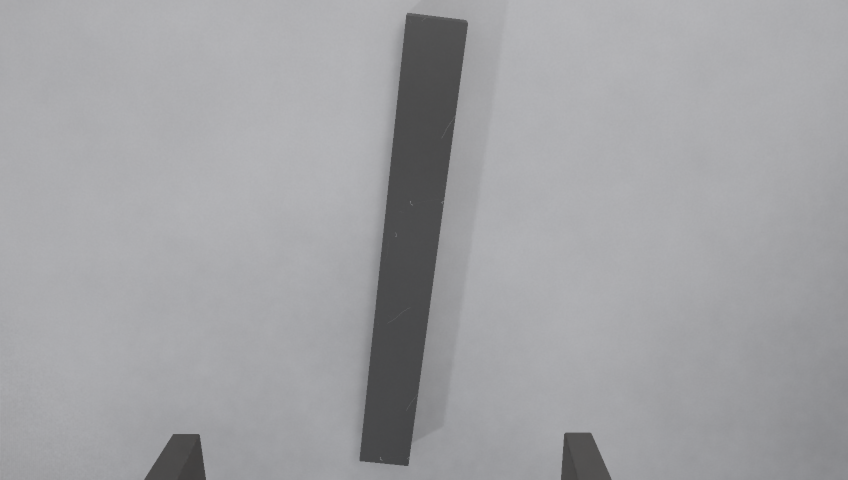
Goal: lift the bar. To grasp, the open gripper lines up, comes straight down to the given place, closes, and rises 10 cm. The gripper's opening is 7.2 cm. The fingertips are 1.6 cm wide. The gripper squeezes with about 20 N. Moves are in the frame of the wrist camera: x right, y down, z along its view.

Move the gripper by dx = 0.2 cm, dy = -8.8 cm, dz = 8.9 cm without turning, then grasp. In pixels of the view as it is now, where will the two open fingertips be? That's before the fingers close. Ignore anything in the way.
[293, 111] and [514, 109]

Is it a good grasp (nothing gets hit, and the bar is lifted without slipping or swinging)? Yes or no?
Yes

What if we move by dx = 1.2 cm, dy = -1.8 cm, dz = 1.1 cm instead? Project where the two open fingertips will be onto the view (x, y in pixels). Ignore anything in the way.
[274, 369] and [606, 367]

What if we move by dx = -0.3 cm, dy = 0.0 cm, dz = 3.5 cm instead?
[236, 422] and [524, 421]
